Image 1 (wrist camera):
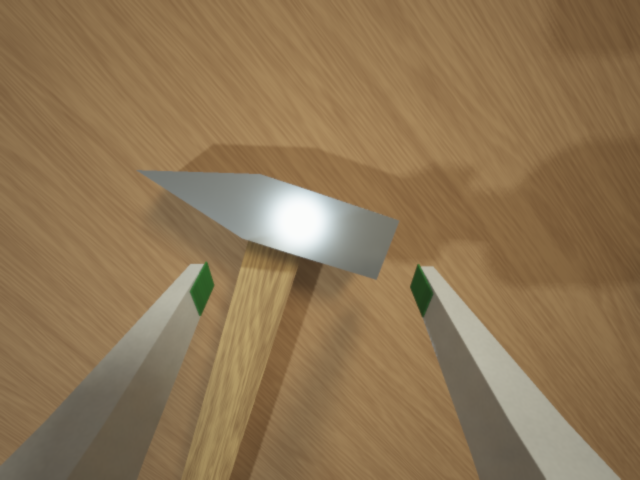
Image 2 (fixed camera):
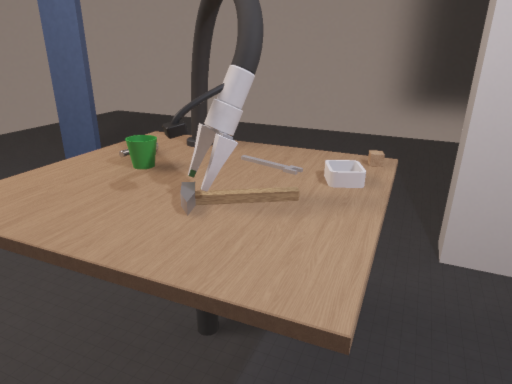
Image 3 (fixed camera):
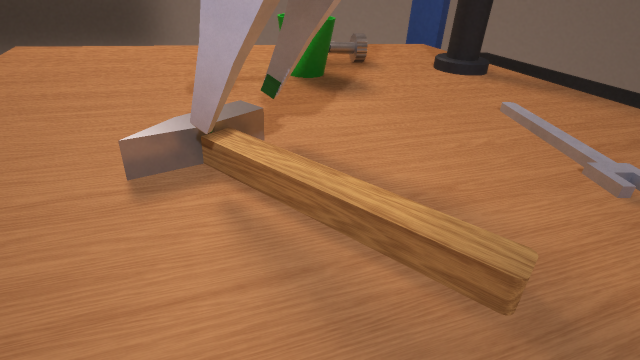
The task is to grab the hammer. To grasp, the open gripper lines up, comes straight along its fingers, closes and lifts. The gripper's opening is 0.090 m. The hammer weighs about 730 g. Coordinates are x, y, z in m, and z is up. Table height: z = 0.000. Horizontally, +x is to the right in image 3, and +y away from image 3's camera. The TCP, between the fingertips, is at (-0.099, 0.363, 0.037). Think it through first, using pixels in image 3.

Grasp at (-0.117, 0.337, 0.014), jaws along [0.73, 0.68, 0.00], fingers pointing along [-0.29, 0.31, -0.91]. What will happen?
Open fingertips: (150, 165) and (260, 135)
Their height above the table: 0.014 m
Way in: clear.
The fingers overlap it by 0.013 m from their tips.
Width at the pads: 0.026 m
Once gripped, the pads press on it head-on.
Weight: about 730 g
Center of mass: (219, 139)
The pads can hold that.
Answer: It's held firmly, and lifts cleanly.
